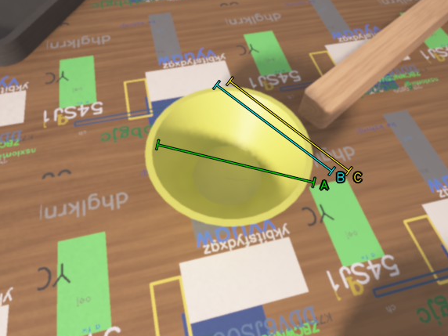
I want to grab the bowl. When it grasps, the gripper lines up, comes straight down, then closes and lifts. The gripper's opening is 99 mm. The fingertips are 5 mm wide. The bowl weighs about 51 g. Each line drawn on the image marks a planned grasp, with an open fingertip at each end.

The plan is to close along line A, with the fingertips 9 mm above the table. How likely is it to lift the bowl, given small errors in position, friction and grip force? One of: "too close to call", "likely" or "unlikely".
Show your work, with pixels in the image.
Open fingertips: (157, 144) and (313, 182)
Way in: clear.
The fingers overlap it by 24 mm from their tips.
Width at the pads: 84 mm
Once gripped, the pads press on it about 5° from head-on.
Weight: about 51 g
Center of mass: (228, 164), 6 mm horizontally from the middle of where it's gripped
The pads can hold that.
Answer: likely
